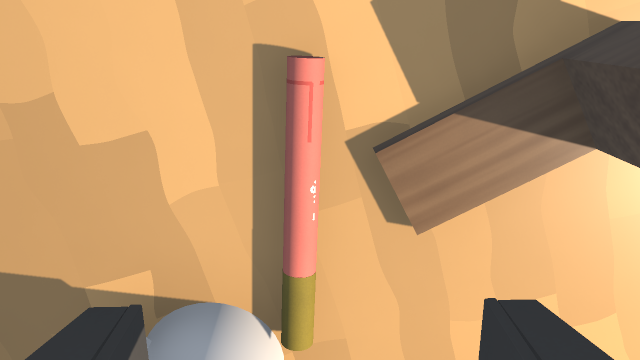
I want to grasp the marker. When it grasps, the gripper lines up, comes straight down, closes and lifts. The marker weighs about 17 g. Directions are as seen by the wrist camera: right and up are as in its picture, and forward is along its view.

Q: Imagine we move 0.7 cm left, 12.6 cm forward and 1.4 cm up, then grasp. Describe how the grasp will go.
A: The fingers miss it, and close on air.

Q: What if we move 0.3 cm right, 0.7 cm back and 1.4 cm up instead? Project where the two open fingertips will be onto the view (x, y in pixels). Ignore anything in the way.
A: [149, 277] and [506, 271]

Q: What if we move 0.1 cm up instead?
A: [147, 340] and [479, 334]
